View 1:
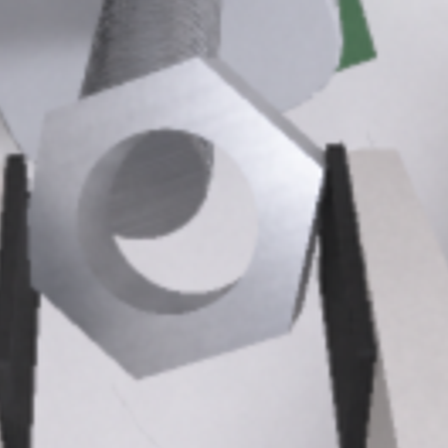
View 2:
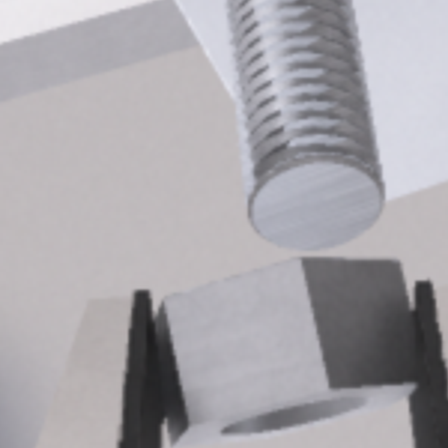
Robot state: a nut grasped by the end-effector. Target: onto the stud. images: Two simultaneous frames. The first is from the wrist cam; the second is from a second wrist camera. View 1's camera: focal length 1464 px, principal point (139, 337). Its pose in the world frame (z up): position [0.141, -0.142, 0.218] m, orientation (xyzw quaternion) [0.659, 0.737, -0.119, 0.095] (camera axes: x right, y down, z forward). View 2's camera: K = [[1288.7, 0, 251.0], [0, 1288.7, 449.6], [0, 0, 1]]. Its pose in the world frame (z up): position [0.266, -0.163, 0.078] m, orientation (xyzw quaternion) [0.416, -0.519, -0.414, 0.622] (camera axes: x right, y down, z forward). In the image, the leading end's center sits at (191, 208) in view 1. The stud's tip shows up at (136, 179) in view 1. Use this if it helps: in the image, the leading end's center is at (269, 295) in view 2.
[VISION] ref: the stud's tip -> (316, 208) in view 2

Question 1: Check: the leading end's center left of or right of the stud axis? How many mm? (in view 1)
Right, 5.9 mm

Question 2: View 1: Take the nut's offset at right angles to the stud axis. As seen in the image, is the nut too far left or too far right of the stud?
Too far right
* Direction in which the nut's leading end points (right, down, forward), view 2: [-0.21, -0.97, 0.11]
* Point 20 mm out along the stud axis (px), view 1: (122, 282)
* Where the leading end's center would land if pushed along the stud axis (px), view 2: (261, 225)

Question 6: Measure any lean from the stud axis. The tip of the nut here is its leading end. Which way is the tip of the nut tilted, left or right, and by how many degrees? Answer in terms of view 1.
Right, 10.1 degrees

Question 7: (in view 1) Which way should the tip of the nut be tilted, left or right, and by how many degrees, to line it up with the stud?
Left, 10.1 degrees

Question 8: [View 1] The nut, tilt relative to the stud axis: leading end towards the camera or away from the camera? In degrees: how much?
Away, 23.4°

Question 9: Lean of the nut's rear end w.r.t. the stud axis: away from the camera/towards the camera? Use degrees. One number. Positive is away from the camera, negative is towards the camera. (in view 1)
-23.4

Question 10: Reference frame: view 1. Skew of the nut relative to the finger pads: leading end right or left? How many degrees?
Right, 10.3°
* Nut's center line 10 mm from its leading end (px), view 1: (173, 218)
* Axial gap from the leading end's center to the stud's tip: 9.9 mm
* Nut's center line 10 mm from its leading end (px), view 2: (288, 384)
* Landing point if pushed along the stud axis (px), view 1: (195, 161)

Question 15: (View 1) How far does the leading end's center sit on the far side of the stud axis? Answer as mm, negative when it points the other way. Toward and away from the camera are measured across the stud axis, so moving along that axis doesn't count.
-2.9
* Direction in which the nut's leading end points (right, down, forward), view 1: [0.20, -0.18, 0.96]
